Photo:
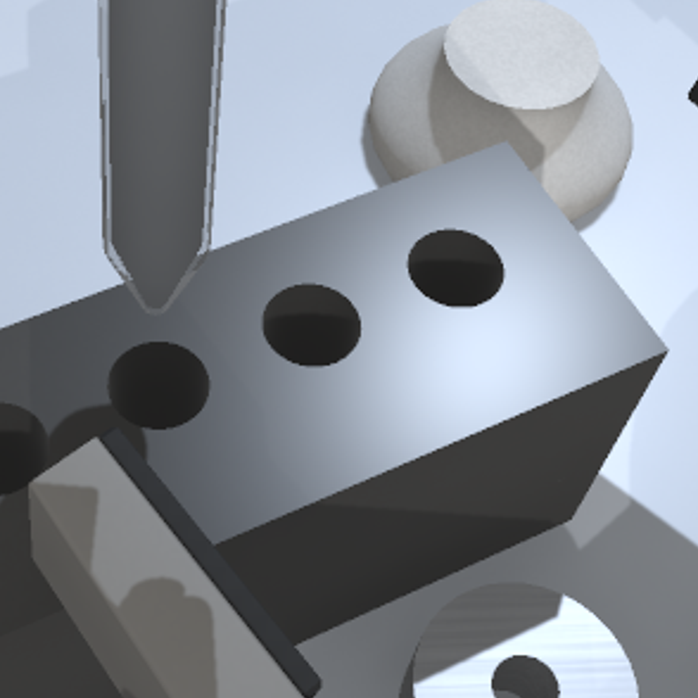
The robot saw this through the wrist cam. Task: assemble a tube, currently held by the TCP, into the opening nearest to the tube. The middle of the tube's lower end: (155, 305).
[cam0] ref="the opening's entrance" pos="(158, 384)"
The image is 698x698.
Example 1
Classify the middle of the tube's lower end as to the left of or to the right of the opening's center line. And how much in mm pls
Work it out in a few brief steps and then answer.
Bottom at (155, 305), opening at (158, 384)
Gap along the axis ≈ 11.4 mm
Pushed straight in, it lands at (155, 360)
Its miss has a component of 3.7 px to the left
Scale that way ≈ 8.58 px/mm
Offset = 3.7 / 8.58 = 0.4 mm
Final answer: 0.4 mm left

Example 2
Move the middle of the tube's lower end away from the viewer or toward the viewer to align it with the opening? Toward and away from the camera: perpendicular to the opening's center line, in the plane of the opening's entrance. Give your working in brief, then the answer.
Bottom at (155, 305), opening at (158, 384)
Gap along the axis ≈ 11.4 mm
Pushed straight in, it lands at (155, 360)
Its miss has a component of 24.5 px away from the viewer
Scale that way ≈ 7.32 px/mm
Offset = 24.5 / 7.32 = 3.3 mm
Final answer: Toward

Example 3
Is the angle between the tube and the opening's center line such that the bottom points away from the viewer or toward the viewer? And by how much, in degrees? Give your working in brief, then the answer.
If it were straight, the tube would be seen about 34° from end-on
It's seen about 41° from end-on
Its top leans 41 - 34 = 7° away from the viewer, so its bottom points toward the viewer
Final answer: 7° toward

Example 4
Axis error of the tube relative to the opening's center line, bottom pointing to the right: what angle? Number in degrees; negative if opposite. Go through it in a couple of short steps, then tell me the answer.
Bottom at (155, 305)
30 mm back along its center line: (160, 96)
If it were straight, that would be at (155, 123)
The difference has a component of 3.9 px to the right
At about 10.7 px/mm, that's 3.9 / 10.7 = 0.4 mm
Its top leans asin(0.4 / 30) = 1° that way, so its bottom points to the left
Final answer: -1
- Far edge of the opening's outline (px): (158, 341)
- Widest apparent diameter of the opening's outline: 102 px
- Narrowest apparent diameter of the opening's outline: 87 px
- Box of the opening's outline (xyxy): [107, 341, 209, 429]
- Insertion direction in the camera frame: [-0.02, 0.55, 0.83]
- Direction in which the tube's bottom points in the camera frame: [-0.03, 0.65, 0.76]
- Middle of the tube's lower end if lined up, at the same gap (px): (159, 330)
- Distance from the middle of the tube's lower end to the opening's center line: 3.4 mm
